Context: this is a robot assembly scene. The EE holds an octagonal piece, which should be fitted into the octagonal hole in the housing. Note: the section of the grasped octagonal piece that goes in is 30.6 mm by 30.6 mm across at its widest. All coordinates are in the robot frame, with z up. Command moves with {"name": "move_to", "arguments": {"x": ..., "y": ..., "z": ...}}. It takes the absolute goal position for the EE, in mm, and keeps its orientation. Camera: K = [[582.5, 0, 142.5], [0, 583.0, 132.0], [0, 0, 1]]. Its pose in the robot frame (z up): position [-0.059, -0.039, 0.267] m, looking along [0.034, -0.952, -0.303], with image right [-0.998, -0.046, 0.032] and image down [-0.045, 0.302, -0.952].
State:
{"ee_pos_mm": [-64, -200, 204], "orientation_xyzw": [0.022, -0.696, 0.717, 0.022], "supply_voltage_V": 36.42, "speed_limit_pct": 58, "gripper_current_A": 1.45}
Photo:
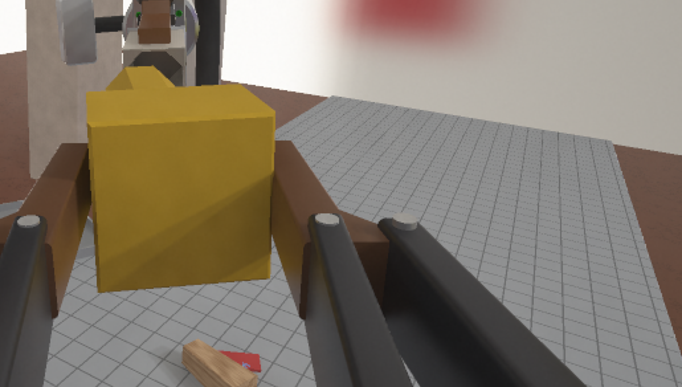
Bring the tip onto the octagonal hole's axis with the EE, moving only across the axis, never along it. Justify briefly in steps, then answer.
Now at [-64, -200, 204]
Move by [-5, 0, -6]
x: -64 - 5 = -69
y: -200 + 0 = -200
z: 204 - 6 = 198
So: {"name": "move_to", "arguments": {"x": -69, "y": -200, "z": 198}}
